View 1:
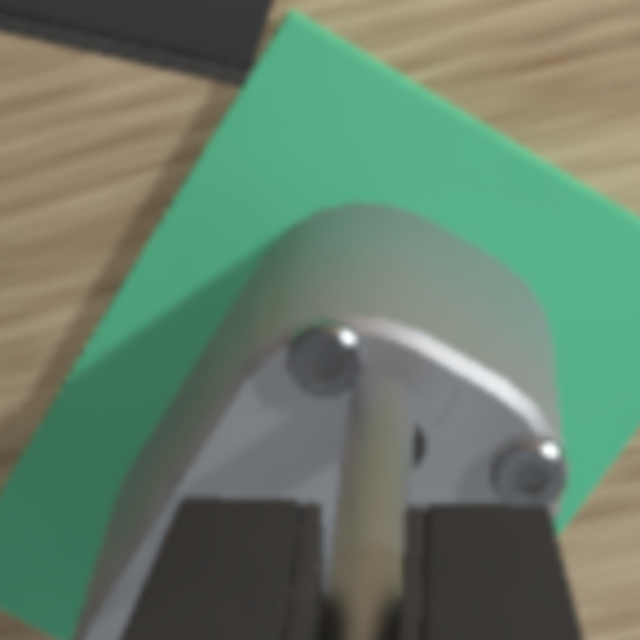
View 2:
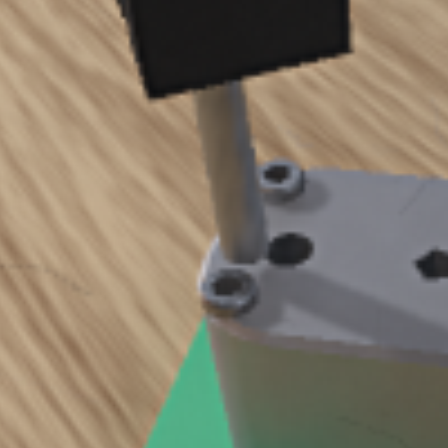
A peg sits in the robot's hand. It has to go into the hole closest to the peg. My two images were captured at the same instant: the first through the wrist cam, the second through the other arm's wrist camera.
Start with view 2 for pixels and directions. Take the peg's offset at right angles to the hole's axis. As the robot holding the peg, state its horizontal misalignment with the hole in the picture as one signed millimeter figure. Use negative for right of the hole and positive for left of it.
+4.9 mm
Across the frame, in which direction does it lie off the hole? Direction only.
left
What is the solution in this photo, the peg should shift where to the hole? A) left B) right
B
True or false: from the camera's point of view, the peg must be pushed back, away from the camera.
True
